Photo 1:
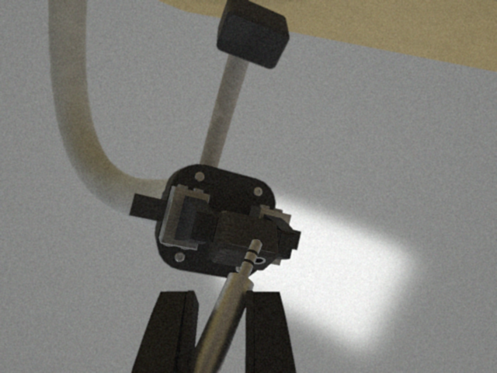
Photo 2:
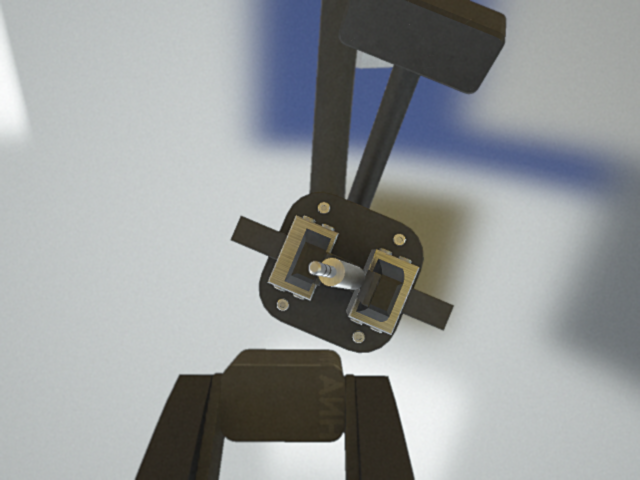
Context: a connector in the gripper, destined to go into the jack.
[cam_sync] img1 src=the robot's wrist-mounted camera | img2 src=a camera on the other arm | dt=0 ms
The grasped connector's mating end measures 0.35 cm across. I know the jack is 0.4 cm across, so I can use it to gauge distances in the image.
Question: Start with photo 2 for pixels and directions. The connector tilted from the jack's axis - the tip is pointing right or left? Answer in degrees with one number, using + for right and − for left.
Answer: -20

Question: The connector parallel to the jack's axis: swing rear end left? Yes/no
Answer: Yes

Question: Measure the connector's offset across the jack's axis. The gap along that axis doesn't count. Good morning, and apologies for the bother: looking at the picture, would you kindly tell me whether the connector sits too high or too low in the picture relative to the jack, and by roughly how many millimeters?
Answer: Too high, by 25.1 mm

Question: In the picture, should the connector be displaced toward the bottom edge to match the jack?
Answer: Yes

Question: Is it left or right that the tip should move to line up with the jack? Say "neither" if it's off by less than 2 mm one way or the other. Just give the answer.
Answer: Left

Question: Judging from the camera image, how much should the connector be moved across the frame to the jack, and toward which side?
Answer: 11.4 mm toward the left

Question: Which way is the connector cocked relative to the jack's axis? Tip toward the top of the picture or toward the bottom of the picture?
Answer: Up

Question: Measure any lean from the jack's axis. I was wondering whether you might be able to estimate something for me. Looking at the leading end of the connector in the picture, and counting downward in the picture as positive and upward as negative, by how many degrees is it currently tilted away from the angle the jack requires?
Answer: -7°
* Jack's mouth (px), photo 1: [258, 260]
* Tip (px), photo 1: [257, 241]
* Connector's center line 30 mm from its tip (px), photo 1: [218, 333]
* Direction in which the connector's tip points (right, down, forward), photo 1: [0.36, -0.72, 0.60]
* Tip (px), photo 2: [314, 267]
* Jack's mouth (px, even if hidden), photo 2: [266, 371]
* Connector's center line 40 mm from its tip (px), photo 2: [355, 278]
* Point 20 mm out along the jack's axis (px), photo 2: [276, 352]
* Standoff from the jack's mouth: 7.0 mm
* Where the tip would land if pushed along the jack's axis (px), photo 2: [313, 268]
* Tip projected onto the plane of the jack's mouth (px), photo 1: [257, 222]
